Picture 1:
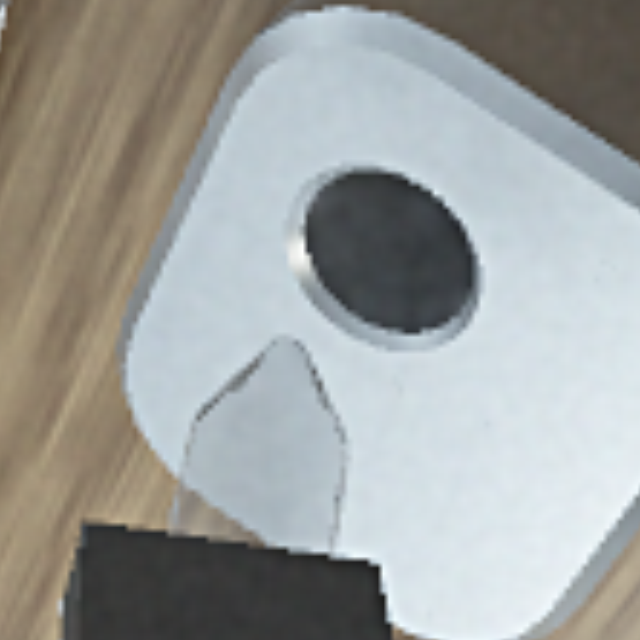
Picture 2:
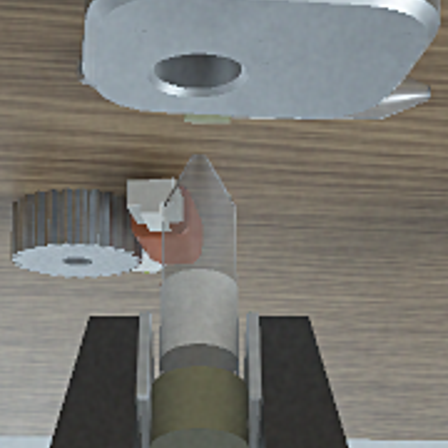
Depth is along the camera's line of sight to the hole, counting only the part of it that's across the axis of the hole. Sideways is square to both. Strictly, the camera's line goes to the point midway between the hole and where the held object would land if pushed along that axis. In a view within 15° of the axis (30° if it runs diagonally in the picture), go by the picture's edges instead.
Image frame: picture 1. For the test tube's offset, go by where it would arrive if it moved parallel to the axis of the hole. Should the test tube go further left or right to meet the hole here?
right
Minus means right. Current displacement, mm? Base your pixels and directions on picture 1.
1.1 mm
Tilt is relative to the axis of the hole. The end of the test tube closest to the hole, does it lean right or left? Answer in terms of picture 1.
It leans left.
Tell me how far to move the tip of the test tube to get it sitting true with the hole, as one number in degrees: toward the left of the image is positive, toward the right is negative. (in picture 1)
-19°
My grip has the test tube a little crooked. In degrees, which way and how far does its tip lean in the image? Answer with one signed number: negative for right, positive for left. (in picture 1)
19°
